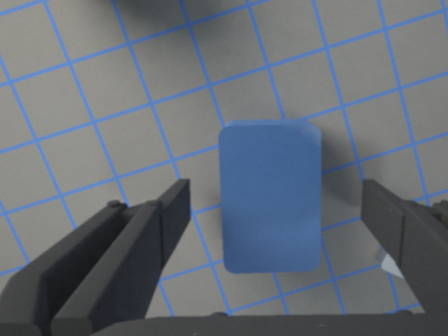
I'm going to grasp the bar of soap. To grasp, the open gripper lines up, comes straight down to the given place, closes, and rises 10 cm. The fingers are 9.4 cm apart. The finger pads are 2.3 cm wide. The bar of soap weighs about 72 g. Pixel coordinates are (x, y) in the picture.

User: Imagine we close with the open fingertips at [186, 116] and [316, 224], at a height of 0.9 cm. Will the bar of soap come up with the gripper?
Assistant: No
